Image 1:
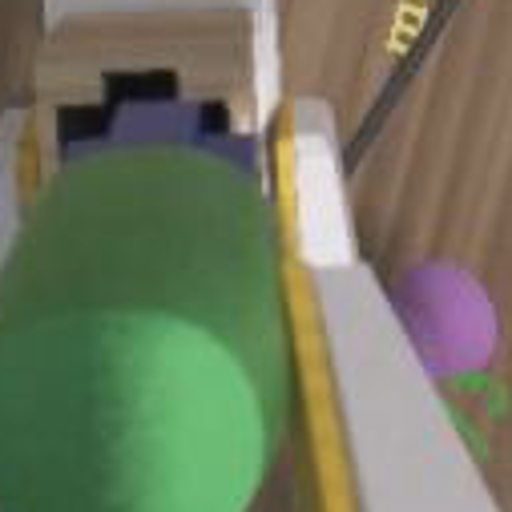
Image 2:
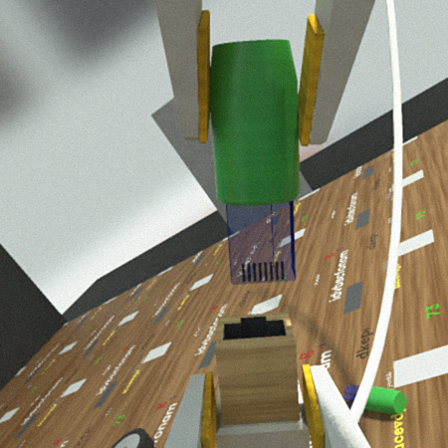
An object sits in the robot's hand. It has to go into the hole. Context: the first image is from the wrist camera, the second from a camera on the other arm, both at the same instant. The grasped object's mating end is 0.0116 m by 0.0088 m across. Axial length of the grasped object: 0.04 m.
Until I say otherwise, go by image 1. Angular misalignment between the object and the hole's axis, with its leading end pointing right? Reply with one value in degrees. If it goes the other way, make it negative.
-1
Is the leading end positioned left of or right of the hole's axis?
Right
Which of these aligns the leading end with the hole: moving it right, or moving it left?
Left
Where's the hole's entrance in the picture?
(144, 151)
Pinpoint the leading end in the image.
(166, 188)
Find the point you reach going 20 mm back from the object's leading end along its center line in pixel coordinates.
(145, 287)
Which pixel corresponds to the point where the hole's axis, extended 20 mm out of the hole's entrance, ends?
(114, 234)
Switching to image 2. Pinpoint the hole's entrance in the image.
(254, 329)
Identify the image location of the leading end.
(262, 276)
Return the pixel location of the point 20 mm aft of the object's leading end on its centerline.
(257, 169)
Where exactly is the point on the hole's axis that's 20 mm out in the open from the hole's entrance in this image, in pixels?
(246, 229)
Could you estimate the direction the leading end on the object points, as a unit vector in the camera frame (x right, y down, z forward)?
[0.06, 0.95, 0.29]
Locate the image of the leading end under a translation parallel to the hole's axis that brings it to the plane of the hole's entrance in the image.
(266, 328)
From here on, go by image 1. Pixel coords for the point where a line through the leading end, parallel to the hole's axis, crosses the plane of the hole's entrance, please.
(177, 147)
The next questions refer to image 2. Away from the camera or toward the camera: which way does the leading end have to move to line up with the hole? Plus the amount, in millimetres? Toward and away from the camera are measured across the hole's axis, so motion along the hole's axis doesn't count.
Toward, 0.2 mm
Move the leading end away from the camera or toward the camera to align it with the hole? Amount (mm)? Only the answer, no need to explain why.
Toward, 0.2 mm
